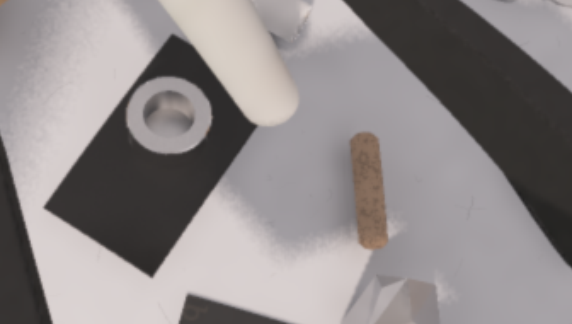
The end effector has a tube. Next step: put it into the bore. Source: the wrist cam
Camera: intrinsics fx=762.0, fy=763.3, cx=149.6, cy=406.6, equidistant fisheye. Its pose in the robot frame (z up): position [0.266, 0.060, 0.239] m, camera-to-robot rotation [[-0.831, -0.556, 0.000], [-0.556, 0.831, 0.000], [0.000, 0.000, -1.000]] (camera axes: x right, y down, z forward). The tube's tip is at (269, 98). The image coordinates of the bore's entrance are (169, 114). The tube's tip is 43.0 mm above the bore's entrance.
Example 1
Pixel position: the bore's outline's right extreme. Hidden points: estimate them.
(194, 119)
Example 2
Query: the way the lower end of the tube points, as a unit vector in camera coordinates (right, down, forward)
[0.37, 0.00, 0.93]
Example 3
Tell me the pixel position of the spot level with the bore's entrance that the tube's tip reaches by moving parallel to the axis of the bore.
(248, 153)
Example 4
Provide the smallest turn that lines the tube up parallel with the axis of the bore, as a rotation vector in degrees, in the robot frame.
[12, -18, 0]
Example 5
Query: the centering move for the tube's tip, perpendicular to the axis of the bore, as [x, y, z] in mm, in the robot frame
[27.0, 3.0, 0.0]
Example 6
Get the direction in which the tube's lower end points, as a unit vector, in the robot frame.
[-0.31, -0.20, -0.93]
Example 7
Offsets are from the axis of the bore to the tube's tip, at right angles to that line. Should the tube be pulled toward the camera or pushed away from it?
pushed
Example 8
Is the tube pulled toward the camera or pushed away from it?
pulled
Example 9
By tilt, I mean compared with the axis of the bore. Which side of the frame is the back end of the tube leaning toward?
Left
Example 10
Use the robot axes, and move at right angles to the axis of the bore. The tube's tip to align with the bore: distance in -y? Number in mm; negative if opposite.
-3
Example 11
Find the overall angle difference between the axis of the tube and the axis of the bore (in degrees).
22
